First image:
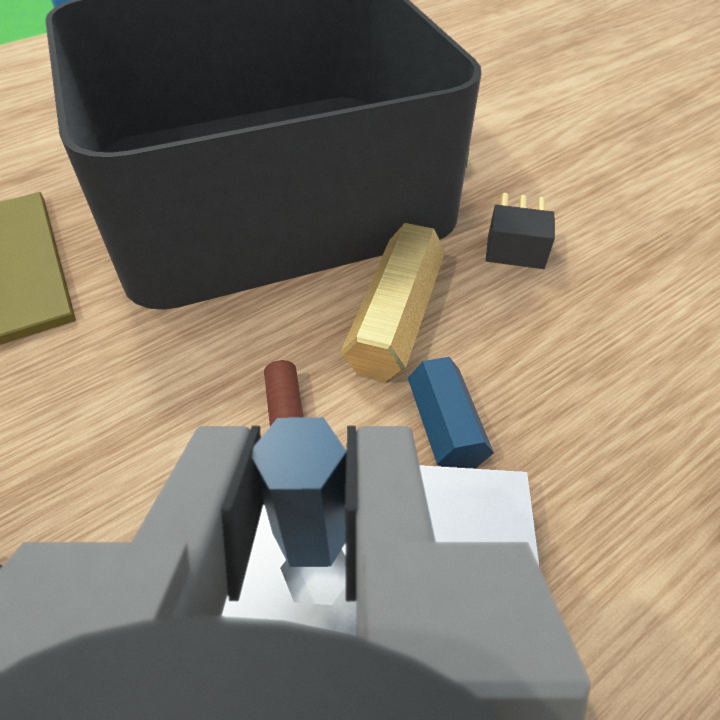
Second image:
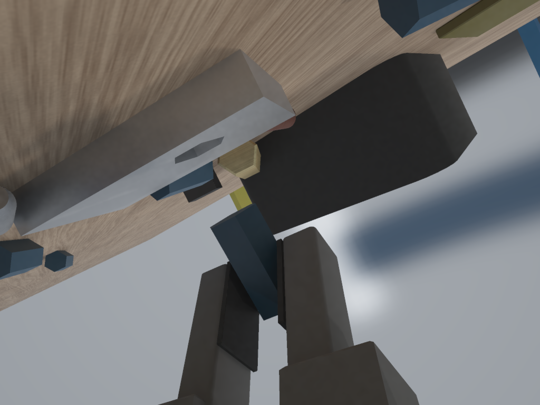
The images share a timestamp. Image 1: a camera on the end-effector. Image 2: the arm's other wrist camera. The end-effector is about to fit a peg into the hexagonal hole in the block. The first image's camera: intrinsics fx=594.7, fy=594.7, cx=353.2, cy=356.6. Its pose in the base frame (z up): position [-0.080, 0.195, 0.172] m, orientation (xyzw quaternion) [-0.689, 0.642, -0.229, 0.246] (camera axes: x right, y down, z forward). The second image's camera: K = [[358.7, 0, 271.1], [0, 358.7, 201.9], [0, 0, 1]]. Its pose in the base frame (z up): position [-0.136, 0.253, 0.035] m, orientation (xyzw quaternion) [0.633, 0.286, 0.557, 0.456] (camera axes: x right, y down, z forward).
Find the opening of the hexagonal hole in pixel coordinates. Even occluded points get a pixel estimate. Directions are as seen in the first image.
(316, 570)

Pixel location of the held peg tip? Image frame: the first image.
(311, 533)

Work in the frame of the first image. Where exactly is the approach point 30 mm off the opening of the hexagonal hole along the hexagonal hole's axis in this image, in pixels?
(310, 523)

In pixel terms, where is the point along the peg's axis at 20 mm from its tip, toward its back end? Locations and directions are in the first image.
(304, 489)

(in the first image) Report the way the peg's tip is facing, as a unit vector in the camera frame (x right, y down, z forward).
[0.03, 0.68, 0.73]

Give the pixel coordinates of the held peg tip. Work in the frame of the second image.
(232, 215)

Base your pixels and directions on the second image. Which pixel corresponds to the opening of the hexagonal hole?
(199, 150)

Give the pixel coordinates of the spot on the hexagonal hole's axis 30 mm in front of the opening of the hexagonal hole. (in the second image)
(239, 231)

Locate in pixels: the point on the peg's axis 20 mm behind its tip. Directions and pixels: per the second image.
(261, 267)

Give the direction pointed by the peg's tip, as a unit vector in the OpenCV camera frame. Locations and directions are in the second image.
[-0.48, -0.87, -0.08]

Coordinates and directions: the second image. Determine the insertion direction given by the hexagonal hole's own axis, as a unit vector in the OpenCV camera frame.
[-0.44, -0.90, -0.04]

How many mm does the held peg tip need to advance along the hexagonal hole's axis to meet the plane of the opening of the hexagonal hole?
24.0 mm

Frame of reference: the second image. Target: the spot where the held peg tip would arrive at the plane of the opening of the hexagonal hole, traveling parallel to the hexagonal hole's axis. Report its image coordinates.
(199, 150)

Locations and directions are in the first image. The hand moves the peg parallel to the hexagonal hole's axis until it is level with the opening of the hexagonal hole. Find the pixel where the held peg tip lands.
(316, 569)

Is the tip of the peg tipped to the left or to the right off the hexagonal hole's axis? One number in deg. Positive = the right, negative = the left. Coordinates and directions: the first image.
1

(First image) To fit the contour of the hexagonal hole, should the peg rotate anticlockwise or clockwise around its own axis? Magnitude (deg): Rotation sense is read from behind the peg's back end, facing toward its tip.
4° clockwise

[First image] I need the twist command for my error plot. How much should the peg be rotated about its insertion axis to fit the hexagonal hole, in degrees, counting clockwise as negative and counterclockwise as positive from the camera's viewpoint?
-4°

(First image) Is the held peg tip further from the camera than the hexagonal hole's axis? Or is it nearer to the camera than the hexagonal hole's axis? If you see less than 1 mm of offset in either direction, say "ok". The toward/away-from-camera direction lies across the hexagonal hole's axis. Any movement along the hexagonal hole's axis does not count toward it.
ok

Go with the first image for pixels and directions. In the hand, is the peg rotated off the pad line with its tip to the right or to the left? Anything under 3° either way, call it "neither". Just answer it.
neither

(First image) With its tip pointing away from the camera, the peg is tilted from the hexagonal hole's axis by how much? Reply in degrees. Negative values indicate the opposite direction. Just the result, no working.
-4

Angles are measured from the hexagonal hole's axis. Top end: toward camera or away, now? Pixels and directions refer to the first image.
away

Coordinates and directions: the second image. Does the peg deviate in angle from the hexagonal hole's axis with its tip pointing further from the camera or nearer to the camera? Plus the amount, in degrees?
2° nearer

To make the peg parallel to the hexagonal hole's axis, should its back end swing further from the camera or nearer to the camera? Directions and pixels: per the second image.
Nearer
